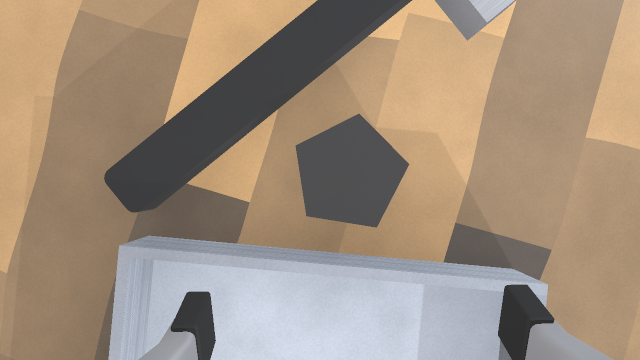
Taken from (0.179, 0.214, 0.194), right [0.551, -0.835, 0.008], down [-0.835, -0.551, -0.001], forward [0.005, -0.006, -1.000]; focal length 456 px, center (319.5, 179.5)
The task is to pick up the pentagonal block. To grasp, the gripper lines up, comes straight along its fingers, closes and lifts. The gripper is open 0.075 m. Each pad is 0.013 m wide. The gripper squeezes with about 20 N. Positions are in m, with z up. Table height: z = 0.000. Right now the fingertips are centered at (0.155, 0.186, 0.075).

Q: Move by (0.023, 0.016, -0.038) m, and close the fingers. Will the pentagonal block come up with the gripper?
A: No

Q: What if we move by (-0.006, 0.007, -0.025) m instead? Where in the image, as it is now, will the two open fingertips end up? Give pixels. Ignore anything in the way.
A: (201, 297) and (438, 291)
